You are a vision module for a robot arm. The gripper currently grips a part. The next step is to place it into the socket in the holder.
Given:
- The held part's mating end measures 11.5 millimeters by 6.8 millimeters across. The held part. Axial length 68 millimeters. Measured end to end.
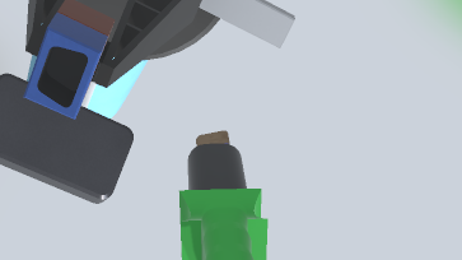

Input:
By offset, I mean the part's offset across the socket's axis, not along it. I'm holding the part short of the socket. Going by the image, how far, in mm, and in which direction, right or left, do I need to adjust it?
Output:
33.8 mm, left
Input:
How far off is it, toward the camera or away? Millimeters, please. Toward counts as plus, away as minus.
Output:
-6.0 mm
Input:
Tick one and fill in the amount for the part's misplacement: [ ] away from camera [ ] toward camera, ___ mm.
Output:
Away from camera, 6.0 mm
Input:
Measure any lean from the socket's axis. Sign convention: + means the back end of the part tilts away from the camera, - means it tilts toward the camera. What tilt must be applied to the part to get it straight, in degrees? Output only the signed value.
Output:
-2
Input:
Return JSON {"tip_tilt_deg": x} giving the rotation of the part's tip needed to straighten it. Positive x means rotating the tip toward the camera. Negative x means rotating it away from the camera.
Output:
{"tip_tilt_deg": -2}
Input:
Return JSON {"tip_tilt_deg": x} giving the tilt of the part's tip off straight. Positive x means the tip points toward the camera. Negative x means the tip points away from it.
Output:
{"tip_tilt_deg": 2}
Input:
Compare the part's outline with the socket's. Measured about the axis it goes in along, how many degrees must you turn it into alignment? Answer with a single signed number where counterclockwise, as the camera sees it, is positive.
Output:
-25 degrees
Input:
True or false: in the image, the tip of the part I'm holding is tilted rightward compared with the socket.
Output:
False
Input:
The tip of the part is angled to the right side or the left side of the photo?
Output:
It is angled to the left side.
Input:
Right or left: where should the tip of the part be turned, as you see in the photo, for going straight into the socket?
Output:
right
